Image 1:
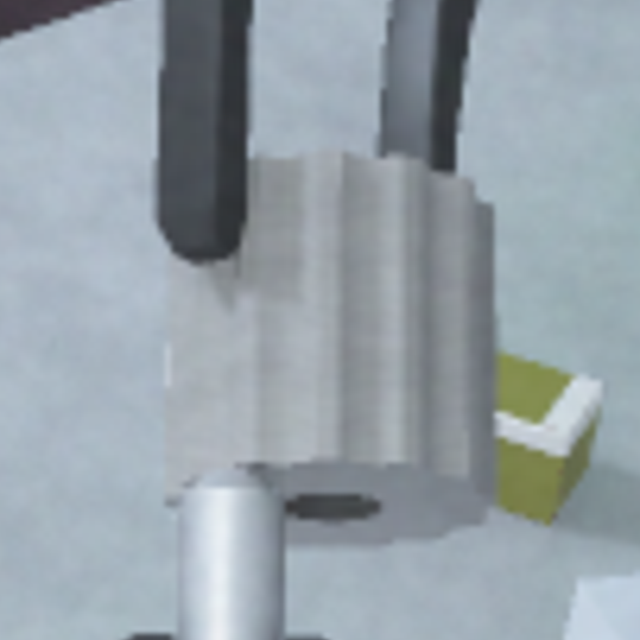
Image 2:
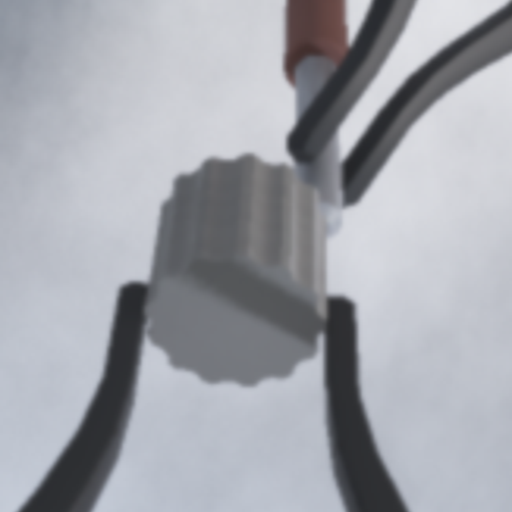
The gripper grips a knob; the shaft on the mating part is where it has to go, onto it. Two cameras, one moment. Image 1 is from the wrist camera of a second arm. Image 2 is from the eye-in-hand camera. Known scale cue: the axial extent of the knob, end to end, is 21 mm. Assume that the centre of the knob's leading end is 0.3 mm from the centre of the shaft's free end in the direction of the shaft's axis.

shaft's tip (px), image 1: (233, 477)
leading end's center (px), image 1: (331, 507)
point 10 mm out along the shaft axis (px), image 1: (236, 329)
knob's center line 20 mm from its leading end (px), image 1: (332, 229)
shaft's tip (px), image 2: (317, 228)
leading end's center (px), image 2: (242, 221)
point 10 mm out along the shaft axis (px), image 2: (318, 275)
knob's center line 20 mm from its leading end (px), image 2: (235, 320)
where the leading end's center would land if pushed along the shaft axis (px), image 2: (242, 219)
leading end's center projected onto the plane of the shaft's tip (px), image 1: (330, 512)

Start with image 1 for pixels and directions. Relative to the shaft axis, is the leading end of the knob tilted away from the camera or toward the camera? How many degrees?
toward, 1°

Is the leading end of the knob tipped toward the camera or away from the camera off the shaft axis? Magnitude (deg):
toward, 1°

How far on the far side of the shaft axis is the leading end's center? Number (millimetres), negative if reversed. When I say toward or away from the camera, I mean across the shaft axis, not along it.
8.1

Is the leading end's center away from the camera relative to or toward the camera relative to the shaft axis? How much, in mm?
away, 8.1 mm

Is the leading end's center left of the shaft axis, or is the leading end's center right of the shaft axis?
right

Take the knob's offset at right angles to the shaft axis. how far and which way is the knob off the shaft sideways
6.5 mm right
